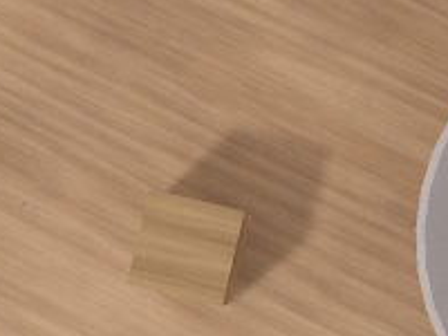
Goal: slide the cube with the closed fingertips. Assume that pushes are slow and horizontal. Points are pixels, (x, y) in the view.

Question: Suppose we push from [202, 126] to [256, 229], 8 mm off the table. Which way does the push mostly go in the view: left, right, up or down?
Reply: down

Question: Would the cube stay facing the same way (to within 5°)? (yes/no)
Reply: no
